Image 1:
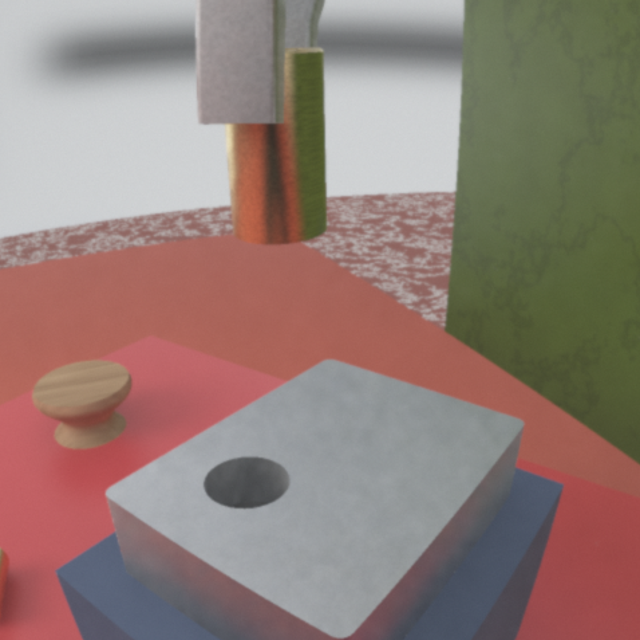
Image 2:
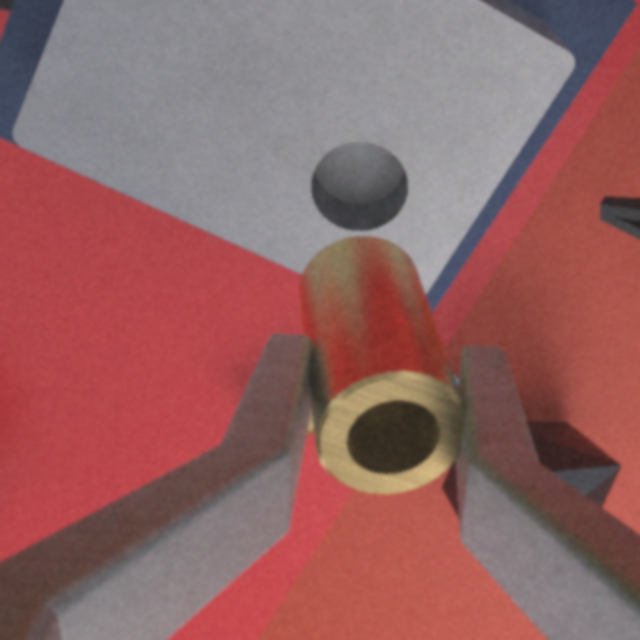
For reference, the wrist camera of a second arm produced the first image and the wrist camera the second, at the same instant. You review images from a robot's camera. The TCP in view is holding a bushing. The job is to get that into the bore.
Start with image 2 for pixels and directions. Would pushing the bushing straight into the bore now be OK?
Not yet. Tilt the bushing's tail end 6.2° left, pivoting on its leading end. Shift the bushing 9 mm to the far side. Then guide it straight in.
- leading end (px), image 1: [280, 228]
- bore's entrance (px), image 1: [246, 481]
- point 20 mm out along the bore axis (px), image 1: [240, 401]
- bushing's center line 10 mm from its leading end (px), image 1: [277, 173]
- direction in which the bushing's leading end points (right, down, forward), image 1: [0.02, 0.83, 0.56]
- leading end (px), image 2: [359, 289]
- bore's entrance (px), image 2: [359, 187]
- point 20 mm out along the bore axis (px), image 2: [360, 233]
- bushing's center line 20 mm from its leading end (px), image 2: [379, 376]
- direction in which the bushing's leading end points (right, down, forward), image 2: [-0.16, -0.47, 0.87]
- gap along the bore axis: 55 mm
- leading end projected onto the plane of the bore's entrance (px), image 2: [357, 144]
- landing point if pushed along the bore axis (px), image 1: [287, 484]
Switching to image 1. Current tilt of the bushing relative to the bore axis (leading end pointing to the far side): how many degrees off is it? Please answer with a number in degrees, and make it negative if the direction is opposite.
5.8
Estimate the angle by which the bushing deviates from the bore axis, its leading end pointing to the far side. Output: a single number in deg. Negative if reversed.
5.8
